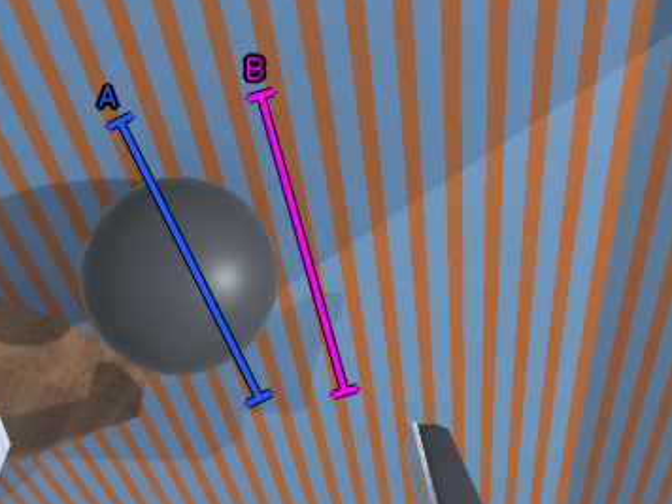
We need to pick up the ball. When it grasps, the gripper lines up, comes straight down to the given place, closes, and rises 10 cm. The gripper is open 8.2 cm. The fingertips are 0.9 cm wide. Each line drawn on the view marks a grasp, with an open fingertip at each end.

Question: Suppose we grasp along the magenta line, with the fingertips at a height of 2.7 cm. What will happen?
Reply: The fingers miss it, and close on air.
